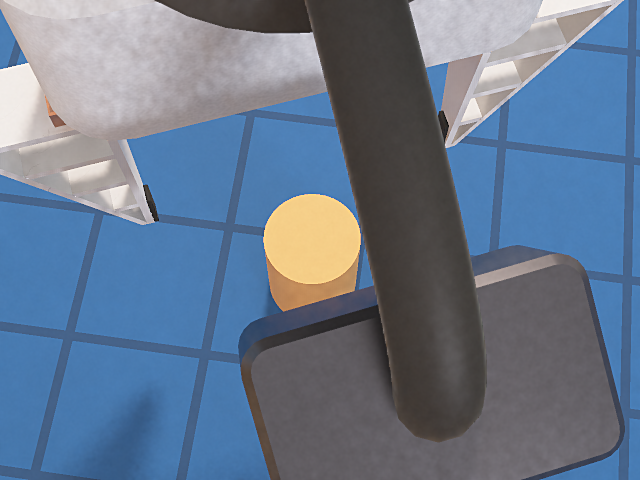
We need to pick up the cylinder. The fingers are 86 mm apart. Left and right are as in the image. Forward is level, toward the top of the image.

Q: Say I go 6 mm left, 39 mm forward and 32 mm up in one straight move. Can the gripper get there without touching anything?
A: Yes.
